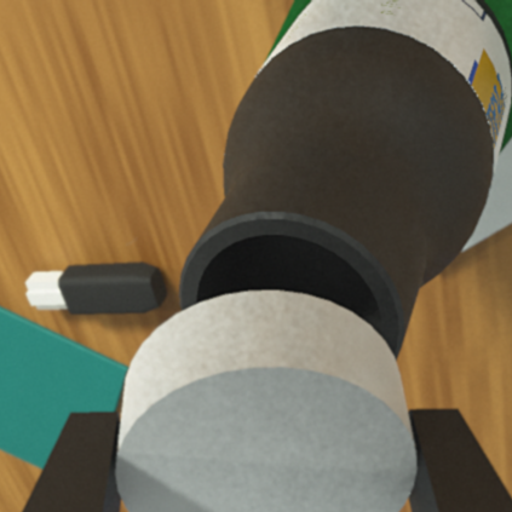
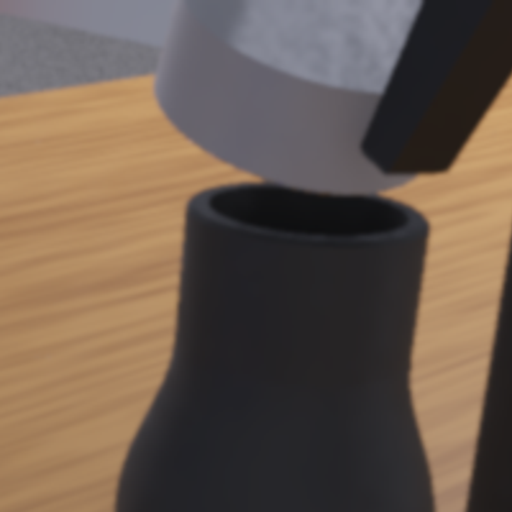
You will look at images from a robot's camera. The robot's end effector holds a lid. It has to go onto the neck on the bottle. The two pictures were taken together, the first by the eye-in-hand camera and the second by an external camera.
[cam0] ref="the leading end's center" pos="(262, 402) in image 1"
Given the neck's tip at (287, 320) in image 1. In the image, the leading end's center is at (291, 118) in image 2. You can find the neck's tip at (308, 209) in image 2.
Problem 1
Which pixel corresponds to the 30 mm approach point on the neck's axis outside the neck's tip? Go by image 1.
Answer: (210, 486)
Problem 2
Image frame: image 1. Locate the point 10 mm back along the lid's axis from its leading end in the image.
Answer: (265, 462)
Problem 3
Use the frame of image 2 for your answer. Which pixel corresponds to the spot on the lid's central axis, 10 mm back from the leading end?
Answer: (316, 40)
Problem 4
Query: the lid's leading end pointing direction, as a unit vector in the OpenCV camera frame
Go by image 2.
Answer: [-0.21, 0.72, 0.66]
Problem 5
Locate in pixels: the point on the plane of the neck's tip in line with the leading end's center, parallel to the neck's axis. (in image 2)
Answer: (281, 213)
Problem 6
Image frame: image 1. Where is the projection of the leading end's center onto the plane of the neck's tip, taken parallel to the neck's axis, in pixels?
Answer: (287, 346)
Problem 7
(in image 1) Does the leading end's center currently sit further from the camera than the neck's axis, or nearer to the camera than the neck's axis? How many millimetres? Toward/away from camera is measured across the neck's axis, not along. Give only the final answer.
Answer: 4.0 mm further
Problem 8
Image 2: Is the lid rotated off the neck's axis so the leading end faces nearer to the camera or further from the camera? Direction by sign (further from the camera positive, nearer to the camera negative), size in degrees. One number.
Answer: 14.9
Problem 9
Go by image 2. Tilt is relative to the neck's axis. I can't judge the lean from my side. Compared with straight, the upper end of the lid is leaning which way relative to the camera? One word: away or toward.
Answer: toward
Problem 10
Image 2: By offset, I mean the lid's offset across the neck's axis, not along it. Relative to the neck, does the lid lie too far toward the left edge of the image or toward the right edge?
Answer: It lies too far toward the left edge.
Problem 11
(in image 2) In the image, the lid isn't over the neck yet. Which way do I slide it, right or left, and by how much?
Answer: Right, 3.1 mm
